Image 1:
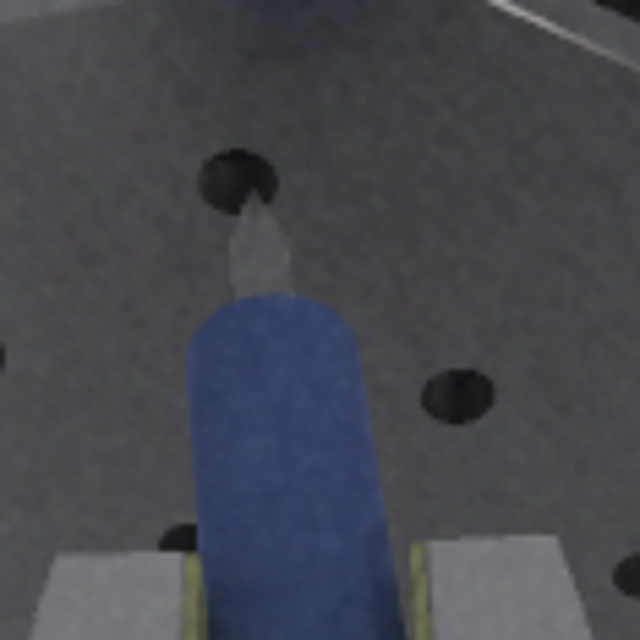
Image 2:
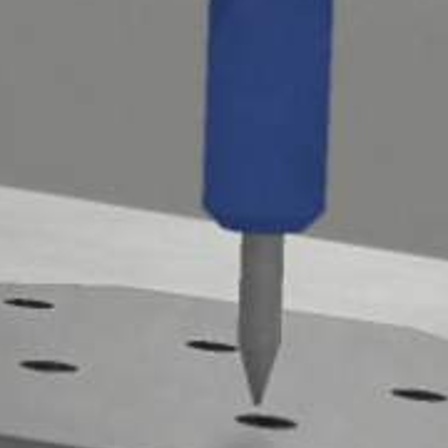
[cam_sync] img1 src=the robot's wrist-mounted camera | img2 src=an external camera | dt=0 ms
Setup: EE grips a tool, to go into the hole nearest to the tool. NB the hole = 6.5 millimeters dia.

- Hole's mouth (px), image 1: [237, 182]
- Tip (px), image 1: [253, 194]
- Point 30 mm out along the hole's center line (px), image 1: [230, 441]
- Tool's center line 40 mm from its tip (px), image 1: [295, 555]
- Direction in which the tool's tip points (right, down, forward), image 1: [-0.10, -0.42, 0.90]
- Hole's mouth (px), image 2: [266, 421]
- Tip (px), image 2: [256, 405]
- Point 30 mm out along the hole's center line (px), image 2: [298, 131]
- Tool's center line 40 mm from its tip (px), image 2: [270, 13]
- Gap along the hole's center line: 2 mm
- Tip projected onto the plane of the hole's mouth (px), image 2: [255, 421]
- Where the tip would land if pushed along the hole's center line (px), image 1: [253, 181]

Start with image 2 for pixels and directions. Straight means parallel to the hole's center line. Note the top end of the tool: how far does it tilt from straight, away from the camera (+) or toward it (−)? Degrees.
-2°

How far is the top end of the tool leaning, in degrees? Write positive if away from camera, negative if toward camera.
-2°

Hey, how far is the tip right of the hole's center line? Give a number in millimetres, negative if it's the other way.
-1

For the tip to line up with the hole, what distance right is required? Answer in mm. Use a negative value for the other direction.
1

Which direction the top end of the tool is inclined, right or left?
It is inclined to the left.

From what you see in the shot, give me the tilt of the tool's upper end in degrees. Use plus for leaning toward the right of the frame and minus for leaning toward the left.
-4°
